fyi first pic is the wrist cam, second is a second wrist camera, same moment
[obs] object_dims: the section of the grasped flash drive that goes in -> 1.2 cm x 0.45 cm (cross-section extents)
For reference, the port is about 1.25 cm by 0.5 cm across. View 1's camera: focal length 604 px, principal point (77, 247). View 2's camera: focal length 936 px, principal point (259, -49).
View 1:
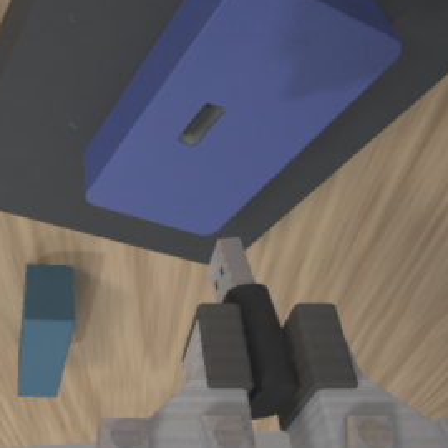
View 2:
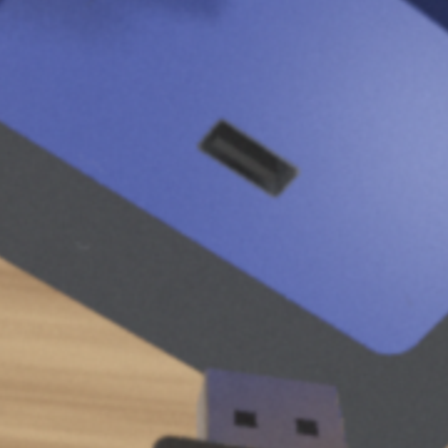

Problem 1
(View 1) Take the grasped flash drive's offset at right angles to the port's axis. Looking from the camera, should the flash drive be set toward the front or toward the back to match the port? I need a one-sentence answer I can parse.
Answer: It should be set toward the front.

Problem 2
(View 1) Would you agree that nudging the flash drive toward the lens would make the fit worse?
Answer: No

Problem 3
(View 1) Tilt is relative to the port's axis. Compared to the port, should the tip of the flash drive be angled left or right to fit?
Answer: Right.

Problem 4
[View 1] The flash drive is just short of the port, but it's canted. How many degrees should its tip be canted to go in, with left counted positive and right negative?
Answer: -5°

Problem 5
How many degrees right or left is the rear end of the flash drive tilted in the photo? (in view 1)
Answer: 5° right.

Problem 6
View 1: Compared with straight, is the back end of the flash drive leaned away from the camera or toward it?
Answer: Away from the camera

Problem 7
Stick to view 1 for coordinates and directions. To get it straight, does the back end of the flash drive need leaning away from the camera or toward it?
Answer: Toward the camera

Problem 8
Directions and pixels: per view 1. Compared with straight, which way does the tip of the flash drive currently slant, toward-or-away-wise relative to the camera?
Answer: Toward the camera

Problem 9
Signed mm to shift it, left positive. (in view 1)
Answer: -1.3 mm

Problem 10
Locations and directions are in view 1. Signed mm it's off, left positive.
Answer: 1.3 mm

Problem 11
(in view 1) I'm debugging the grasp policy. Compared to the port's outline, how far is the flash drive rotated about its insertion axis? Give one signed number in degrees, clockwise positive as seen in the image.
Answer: -25°
